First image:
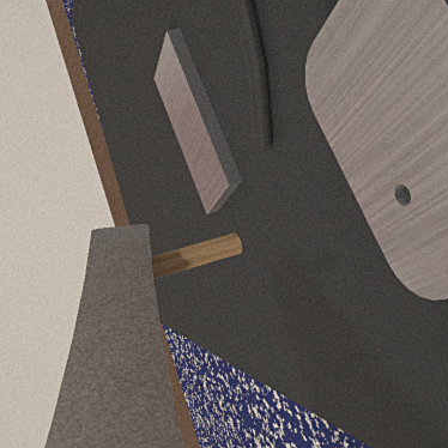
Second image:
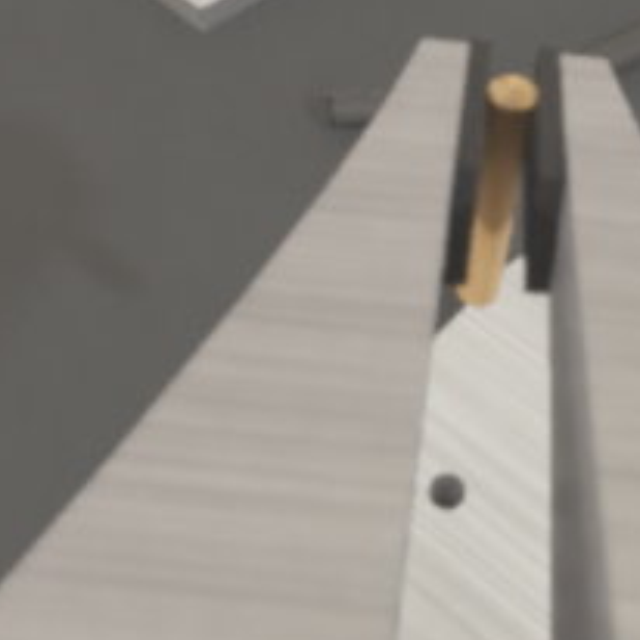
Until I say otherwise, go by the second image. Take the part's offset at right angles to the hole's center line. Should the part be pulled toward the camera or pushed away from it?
pulled
